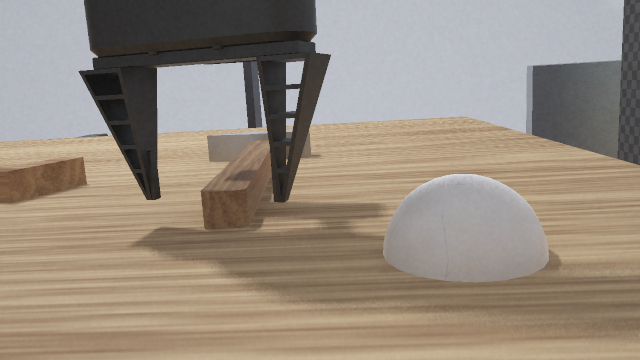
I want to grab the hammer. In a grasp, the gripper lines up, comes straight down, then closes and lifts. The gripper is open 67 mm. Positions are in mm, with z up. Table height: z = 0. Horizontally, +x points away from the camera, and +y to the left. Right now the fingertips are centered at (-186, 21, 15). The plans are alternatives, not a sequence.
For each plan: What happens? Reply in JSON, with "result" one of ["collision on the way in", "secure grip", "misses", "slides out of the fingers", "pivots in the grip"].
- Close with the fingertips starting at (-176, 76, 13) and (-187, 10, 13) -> {"result": "collision on the way in"}
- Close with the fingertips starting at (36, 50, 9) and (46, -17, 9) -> {"result": "secure grip"}
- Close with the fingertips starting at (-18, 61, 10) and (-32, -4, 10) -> {"result": "pivots in the grip"}
